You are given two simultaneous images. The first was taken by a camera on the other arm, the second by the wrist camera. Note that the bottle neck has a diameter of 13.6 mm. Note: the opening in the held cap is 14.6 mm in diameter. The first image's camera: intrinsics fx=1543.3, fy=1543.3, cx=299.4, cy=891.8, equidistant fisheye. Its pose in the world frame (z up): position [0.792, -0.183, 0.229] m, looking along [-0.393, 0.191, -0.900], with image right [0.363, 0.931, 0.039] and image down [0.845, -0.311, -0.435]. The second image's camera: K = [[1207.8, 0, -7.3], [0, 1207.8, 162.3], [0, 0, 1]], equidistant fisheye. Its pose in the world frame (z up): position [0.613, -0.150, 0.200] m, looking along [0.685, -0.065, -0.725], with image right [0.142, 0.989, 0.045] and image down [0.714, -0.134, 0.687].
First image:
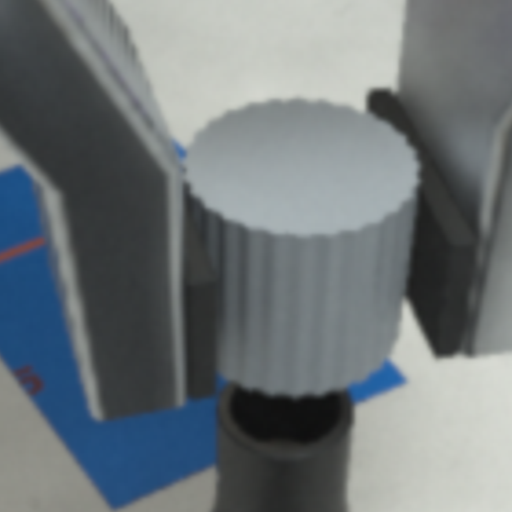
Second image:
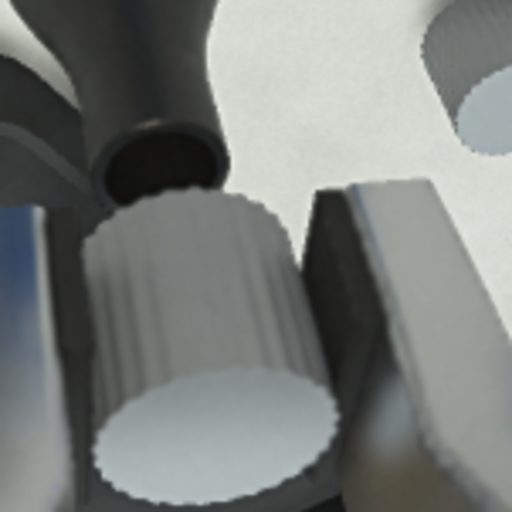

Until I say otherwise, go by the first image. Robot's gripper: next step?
It's lined up and straight, so guide it straight on.
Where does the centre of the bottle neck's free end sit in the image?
(285,406)
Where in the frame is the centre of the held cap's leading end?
(293,320)
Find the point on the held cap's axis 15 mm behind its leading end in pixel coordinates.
(299,195)
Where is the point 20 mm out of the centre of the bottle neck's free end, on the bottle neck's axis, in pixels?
(293,252)
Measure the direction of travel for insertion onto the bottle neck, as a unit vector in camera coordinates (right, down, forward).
[-0.04, 0.43, 0.90]
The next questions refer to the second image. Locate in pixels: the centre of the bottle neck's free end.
(161,174)
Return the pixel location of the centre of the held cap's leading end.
(182,267)
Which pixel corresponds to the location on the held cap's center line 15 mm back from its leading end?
(210,405)
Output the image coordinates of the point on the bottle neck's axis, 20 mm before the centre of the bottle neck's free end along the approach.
(194,339)
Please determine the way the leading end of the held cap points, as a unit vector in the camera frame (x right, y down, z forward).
[-0.05, -0.69, 0.73]
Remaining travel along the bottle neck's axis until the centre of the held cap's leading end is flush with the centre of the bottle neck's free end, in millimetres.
11.7 mm
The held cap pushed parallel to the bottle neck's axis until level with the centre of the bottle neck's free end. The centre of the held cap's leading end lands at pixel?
(163,175)
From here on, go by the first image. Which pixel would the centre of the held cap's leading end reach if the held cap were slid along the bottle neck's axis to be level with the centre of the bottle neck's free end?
(288,407)
